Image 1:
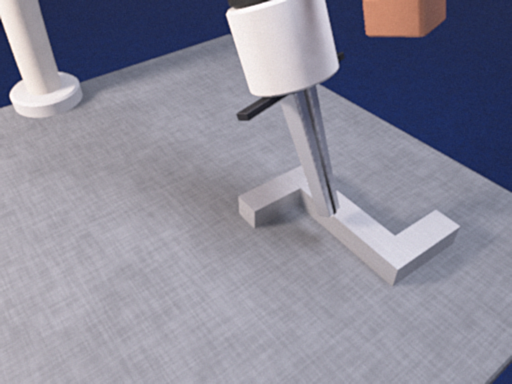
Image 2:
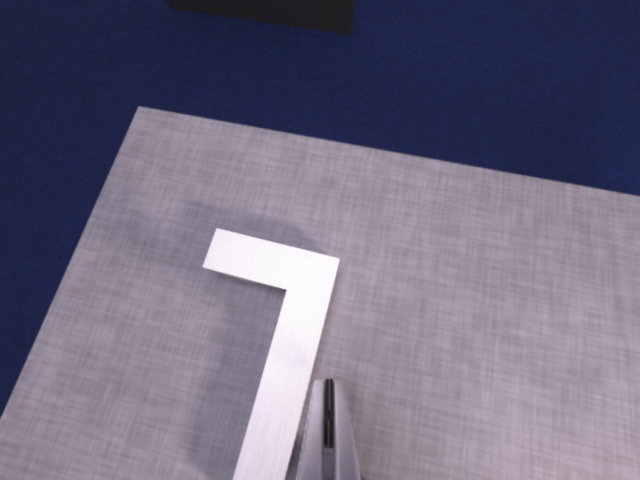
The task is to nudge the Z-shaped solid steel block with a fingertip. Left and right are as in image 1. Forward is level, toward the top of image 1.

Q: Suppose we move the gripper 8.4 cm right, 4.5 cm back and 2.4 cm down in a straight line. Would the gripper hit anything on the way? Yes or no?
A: Yes
